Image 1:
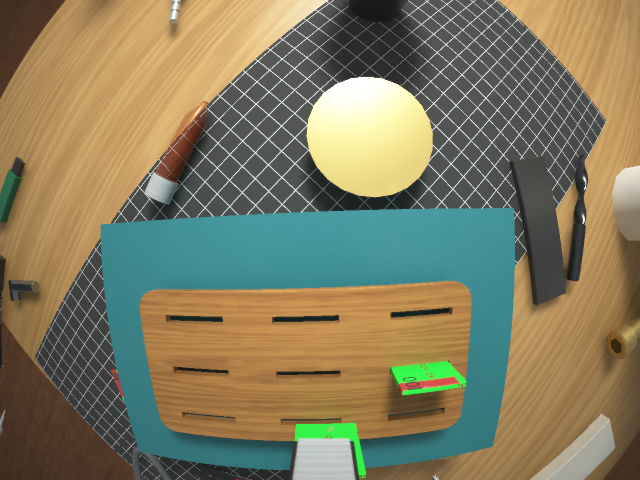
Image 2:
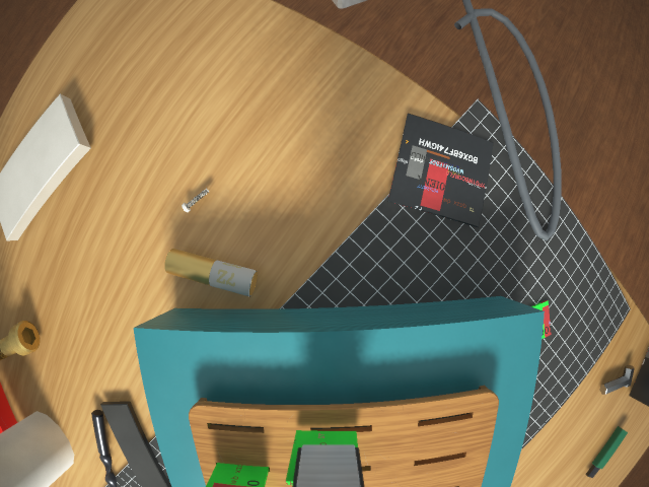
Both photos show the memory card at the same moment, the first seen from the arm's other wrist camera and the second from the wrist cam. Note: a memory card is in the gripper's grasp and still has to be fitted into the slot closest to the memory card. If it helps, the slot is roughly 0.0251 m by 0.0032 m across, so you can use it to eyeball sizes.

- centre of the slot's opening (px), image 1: [311, 422]
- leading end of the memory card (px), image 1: [325, 425]
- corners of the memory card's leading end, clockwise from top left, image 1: [296, 423], [355, 422], [355, 426], [296, 427]
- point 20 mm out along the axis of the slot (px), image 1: [309, 451]
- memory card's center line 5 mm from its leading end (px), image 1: [326, 432]
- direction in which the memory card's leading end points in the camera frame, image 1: [-0.02, -0.04, 1.00]
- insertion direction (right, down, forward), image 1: [0.00, -0.03, 1.00]
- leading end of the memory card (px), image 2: [326, 432]
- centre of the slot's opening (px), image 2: [341, 430]
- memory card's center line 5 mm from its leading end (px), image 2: [325, 439]
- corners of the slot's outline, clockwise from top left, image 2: [310, 427], [372, 425], [372, 431], [310, 433]
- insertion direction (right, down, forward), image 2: [0.00, -0.03, 1.00]
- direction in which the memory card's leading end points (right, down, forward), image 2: [0.03, -0.02, 1.00]
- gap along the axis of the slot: 2.3 mm
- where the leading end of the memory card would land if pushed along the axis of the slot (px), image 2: [326, 429]
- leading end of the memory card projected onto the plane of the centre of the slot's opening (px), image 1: [325, 422]

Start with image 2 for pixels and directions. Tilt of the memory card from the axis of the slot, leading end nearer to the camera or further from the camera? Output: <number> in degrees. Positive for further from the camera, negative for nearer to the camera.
1

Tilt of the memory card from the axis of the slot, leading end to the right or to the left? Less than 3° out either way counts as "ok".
ok

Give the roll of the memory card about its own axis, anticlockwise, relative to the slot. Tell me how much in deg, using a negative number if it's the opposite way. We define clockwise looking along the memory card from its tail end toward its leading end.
-2

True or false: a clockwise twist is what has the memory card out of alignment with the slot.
True
